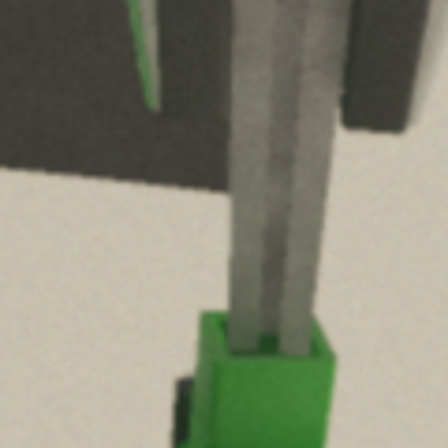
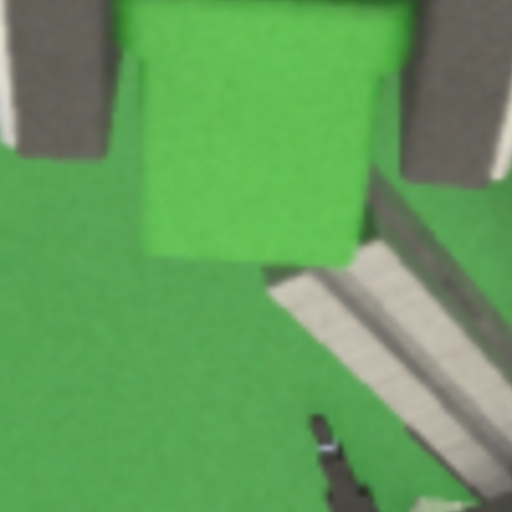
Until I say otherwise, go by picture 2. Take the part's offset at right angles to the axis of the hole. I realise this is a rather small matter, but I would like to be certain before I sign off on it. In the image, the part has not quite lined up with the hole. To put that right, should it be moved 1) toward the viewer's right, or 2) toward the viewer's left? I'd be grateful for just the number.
2

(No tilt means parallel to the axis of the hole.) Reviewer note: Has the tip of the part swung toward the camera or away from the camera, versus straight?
The tip has swung 10° toward the camera.

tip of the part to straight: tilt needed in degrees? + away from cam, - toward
+10°

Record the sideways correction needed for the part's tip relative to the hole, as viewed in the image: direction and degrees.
Right, 31°

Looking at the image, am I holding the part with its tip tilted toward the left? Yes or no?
Yes

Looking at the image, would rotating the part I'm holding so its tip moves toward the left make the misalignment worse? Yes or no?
Yes

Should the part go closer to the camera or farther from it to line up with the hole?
Closer
